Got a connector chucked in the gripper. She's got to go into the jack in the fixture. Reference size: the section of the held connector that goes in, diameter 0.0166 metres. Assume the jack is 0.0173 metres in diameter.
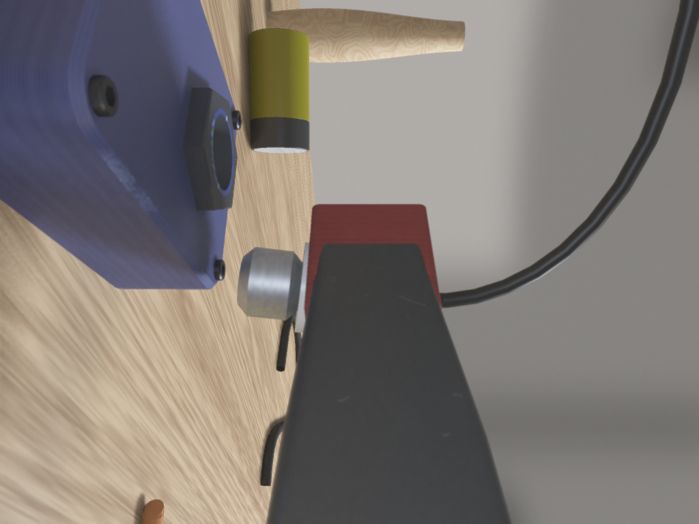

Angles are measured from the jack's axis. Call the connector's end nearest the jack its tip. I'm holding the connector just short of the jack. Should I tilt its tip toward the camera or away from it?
Away from the camera.

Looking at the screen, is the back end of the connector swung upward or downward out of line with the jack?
downward

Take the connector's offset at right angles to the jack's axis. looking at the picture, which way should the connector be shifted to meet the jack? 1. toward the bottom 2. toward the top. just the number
2

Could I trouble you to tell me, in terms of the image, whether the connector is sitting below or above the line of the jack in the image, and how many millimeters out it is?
Below, 29.6 mm

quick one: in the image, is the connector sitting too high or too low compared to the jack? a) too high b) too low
b
